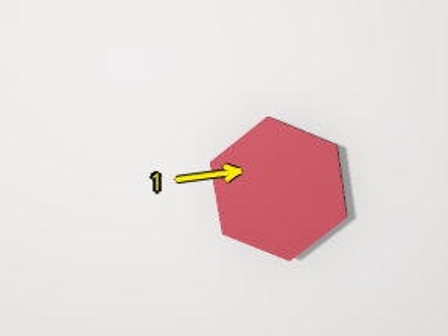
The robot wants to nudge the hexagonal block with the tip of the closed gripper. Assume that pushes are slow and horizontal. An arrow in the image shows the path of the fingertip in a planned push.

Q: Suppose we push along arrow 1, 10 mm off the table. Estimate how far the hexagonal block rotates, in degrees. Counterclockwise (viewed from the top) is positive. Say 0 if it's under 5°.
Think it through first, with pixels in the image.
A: The push goes from [177, 179] to [238, 171].
In the image, it goes mostly right.
The center of mass is at [280, 189].
The push's line passes above the center of mass.
Pushing right, above the center of mass, turns it clockwise.
Answer: -11
